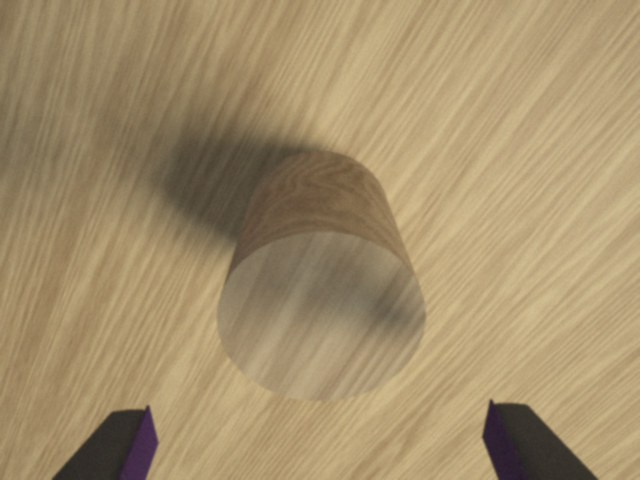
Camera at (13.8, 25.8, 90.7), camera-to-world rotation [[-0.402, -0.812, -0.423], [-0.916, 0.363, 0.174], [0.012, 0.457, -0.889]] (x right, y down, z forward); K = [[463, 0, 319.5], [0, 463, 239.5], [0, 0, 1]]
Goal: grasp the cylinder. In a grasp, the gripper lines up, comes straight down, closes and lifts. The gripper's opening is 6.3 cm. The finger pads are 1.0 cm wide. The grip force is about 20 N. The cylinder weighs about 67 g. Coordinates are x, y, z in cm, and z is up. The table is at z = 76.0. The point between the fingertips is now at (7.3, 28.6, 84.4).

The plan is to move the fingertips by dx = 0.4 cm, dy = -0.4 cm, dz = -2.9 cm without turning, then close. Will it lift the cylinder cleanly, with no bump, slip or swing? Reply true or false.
true

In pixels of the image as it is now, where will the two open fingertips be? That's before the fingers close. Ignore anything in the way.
(197, 310) and (457, 306)

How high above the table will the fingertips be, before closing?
5.5 cm
